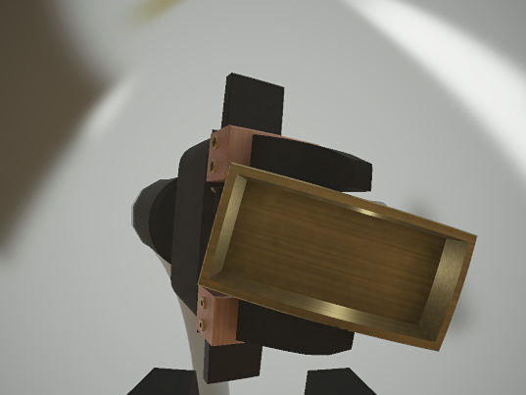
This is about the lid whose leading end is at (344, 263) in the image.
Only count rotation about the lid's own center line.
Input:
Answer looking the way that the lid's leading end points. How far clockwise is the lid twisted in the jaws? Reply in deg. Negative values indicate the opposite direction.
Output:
-11
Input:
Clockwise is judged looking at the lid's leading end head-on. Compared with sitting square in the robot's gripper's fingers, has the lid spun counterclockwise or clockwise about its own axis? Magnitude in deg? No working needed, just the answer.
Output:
clockwise, 11°
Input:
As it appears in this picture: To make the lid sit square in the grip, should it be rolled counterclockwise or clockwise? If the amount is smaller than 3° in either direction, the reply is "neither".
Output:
counterclockwise
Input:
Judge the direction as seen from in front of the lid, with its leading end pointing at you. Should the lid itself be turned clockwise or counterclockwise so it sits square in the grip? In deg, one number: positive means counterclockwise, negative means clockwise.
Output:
11
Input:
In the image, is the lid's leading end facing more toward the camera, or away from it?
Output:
toward
